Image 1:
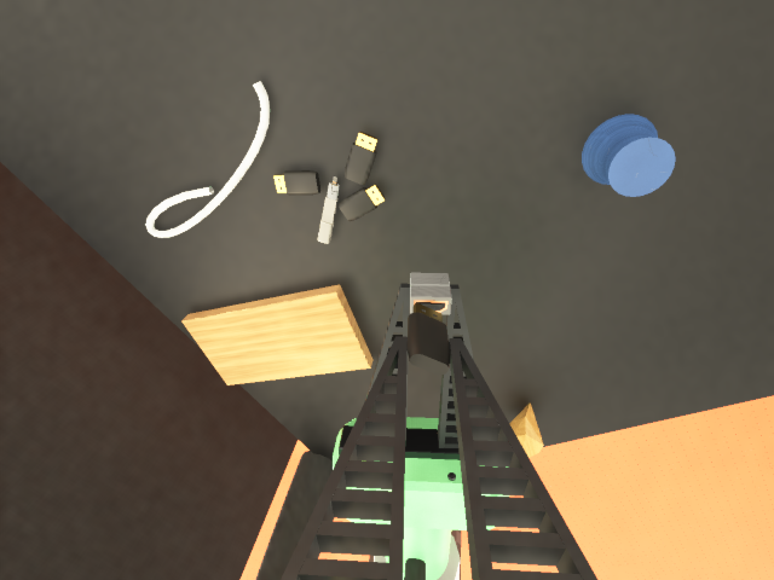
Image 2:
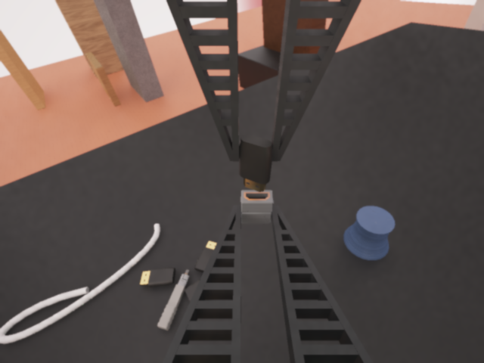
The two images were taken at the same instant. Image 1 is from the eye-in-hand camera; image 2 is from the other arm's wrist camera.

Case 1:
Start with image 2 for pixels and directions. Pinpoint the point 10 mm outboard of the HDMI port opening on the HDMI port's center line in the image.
(257, 185)
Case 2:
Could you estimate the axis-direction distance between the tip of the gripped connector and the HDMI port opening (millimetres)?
6.1 mm
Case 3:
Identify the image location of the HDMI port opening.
(256, 196)
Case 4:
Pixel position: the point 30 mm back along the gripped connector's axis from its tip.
(255, 148)
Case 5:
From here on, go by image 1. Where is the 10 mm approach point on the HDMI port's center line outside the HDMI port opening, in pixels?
(431, 319)
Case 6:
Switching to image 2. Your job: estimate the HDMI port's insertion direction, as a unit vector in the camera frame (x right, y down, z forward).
[0.00, 0.70, 0.71]
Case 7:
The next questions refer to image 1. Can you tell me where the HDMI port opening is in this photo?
(430, 306)
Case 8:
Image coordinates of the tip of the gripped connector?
(426, 310)
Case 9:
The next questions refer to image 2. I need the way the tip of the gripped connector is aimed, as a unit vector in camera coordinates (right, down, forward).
[0.00, 0.70, 0.71]
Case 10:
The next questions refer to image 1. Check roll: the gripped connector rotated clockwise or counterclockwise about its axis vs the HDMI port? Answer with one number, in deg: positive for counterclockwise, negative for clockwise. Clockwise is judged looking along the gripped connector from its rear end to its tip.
-27
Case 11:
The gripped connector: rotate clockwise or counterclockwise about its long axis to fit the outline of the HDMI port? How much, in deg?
Counterclockwise, 27°
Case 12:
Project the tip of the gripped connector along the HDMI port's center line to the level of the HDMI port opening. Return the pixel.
(426, 303)
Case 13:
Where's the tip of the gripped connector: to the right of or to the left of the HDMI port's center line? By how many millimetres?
Left, 1.9 mm
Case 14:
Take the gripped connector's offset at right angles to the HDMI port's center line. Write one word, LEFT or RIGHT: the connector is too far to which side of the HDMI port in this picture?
LEFT
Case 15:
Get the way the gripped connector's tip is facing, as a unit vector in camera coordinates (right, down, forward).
[0.06, -0.56, 0.82]
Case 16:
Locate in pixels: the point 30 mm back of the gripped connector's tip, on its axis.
(428, 355)
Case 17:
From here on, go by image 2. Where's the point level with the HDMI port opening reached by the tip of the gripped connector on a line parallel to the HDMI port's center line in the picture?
(253, 193)
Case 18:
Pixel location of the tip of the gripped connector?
(253, 187)
